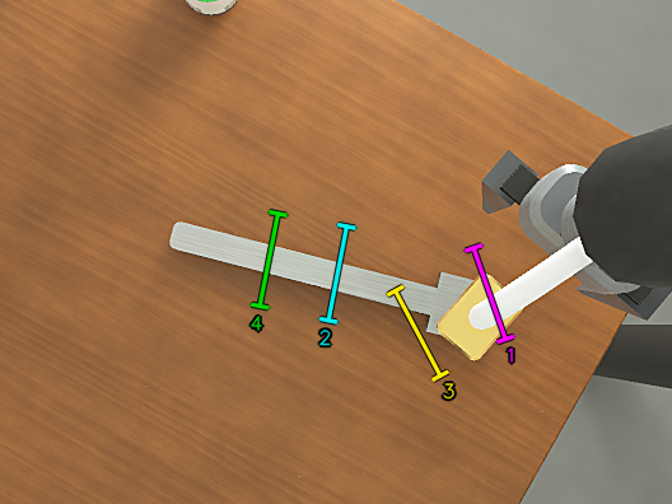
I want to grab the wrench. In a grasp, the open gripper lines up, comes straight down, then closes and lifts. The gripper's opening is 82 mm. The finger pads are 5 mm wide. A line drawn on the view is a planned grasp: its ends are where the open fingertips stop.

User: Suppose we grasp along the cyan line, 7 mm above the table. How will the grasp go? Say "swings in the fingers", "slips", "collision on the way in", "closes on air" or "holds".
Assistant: holds
